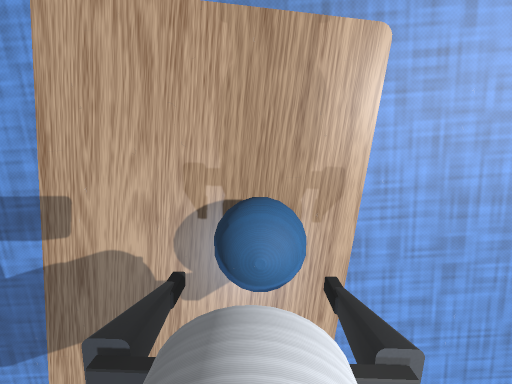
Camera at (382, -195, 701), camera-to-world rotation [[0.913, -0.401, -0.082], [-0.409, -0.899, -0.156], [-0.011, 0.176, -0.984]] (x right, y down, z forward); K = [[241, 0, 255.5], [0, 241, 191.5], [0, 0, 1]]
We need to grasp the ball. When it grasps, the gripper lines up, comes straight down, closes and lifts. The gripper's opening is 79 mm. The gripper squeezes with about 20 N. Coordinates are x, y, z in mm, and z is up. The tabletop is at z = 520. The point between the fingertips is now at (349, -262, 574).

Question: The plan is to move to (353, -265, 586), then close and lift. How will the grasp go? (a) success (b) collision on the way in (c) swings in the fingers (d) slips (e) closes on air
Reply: e

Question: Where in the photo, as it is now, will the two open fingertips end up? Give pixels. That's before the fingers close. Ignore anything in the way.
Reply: (187, 292) and (338, 297)

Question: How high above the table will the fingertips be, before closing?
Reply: 66 mm

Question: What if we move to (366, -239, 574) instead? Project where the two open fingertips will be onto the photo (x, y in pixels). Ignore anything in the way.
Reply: (192, 231) and (335, 236)

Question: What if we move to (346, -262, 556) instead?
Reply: (189, 265) and (311, 269)
